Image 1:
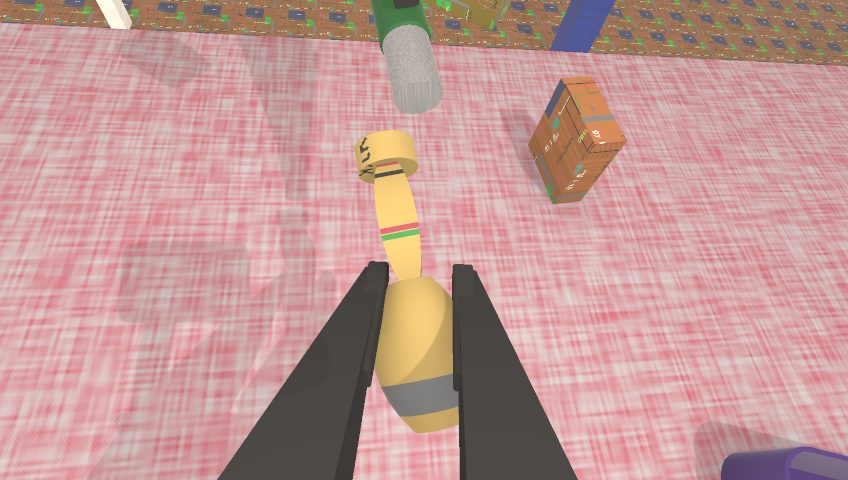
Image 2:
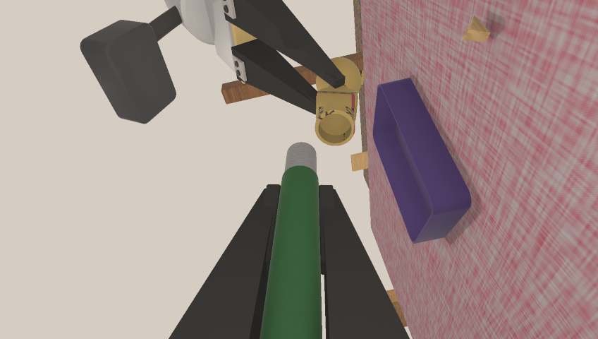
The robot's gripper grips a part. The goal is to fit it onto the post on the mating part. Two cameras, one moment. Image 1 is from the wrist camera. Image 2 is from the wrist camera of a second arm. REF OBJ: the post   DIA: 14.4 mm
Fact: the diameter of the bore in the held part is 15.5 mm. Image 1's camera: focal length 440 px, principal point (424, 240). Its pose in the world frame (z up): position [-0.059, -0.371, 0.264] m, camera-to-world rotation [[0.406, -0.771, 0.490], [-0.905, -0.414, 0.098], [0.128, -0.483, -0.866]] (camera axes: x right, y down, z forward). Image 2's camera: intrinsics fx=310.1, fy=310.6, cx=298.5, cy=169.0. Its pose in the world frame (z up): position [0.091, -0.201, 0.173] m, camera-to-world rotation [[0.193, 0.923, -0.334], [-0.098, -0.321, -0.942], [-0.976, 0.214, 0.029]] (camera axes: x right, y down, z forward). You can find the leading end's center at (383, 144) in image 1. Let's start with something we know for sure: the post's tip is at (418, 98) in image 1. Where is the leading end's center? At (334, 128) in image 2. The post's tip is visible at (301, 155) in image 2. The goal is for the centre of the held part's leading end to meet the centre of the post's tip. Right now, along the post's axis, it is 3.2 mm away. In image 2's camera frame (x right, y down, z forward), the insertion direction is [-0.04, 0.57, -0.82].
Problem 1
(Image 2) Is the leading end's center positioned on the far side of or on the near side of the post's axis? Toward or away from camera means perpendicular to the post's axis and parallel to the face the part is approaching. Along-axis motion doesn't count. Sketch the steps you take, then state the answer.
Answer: Image 2: leading end at (334, 128), post at (301, 155)
Image 1: leading end at (383, 144), post at (418, 98)
Let g be the gap along the axis, d the offset away from image 2's camera, and s the offset to the right in image 2
s ≈ 16.1 mm
In image 2 it looks 13.0 mm out along the axis: 0.53 g - 0.84 d + 0.09 s = 13.0
In image 1 it looks 11.0 mm out along the axis: 0.8 g + 0.1 d + 0.59 s = 11.0
Solving: g = 3.3 mm, d = -11.6 mm
=> near side

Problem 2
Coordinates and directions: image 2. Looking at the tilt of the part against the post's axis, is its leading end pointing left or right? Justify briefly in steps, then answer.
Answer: Leading end at (334, 128)
50 mm back along its center line: (337, 90)
If it were straight, that would be at (330, 90)
The difference has a component of 7.8 px right
At about 1.68 px/mm, that's 7.8 / 1.68 = 4.6 mm
Its tail end leans asin(4.6 / 50) = 5° that way, so its leading end points left
=> left

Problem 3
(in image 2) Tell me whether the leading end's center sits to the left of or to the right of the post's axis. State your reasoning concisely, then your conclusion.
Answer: Leading end at (334, 128), post at (301, 155)
Gap along the axis ≈ 3.2 mm
Pushed straight on, it lands at (335, 132)
Its miss has a component of 34.2 px right
Scale that way ≈ 2.12 px/mm
Offset = 34.2 / 2.12 = 16.1 mm
=> right
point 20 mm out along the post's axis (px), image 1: (433, 158)
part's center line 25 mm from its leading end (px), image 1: (397, 218)
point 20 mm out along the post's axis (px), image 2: (302, 135)
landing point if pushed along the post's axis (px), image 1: (382, 136)

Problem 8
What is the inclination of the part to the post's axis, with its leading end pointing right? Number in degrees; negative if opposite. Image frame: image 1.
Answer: 1
